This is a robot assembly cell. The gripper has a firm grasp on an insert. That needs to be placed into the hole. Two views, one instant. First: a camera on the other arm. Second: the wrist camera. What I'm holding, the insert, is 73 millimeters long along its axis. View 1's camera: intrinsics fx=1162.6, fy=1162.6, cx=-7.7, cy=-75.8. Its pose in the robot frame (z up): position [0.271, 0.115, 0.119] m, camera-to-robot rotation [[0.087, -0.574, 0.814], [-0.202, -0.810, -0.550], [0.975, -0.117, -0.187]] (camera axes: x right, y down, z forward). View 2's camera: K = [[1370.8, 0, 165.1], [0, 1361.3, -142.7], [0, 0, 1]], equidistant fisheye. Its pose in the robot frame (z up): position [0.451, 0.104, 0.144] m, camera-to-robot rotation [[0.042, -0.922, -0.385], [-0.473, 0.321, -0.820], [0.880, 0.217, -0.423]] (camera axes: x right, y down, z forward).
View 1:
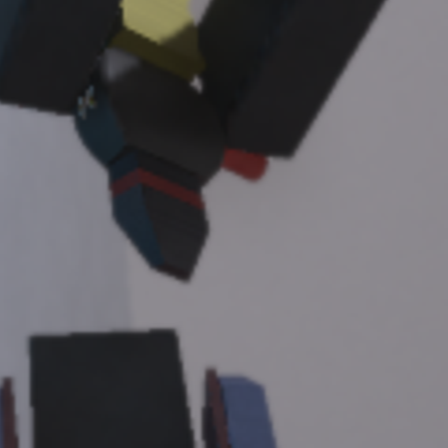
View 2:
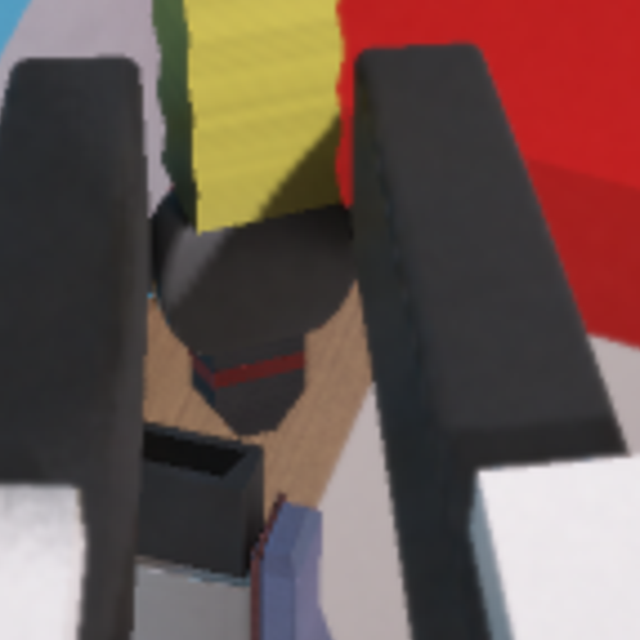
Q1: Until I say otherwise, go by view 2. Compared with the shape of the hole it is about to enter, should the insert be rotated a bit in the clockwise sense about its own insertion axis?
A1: Yes
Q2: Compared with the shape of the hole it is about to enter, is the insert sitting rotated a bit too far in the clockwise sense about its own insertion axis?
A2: No
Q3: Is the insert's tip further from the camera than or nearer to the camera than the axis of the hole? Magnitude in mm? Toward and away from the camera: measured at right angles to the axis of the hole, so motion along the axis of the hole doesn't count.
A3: nearer, 4.6 mm
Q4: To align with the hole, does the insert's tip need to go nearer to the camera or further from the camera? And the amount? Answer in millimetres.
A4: further, 4.6 mm
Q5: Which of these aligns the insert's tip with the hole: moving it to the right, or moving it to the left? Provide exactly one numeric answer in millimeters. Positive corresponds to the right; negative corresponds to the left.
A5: -7.1
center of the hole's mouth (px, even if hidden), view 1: (102, 353)
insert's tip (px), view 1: (174, 272)
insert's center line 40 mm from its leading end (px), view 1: (131, 26)
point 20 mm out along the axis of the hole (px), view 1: (88, 201)
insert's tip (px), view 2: (256, 429)
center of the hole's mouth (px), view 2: (186, 454)
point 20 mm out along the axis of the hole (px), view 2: (178, 311)
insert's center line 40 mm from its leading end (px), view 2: (246, 86)
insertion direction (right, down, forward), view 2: [0.05, 0.93, 0.35]
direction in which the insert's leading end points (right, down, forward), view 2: [0.06, 0.93, 0.36]
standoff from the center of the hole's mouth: 7.9 mm
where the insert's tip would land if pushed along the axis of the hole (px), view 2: (256, 482)
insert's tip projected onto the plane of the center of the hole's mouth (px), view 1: (185, 337)
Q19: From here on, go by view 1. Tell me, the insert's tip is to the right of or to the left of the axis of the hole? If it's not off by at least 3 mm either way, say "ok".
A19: right
